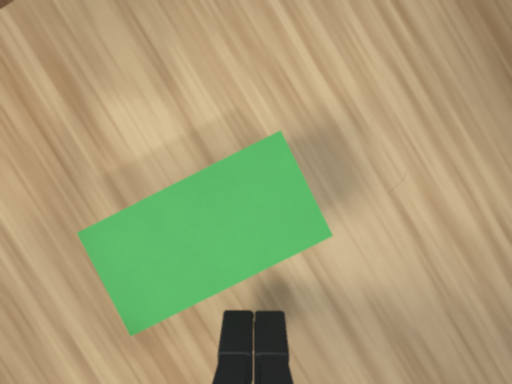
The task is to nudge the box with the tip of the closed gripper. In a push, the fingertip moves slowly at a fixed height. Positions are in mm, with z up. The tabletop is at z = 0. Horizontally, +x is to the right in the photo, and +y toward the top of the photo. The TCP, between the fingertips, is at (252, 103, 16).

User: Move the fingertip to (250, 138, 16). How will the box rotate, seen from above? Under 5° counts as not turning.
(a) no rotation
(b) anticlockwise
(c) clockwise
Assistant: b
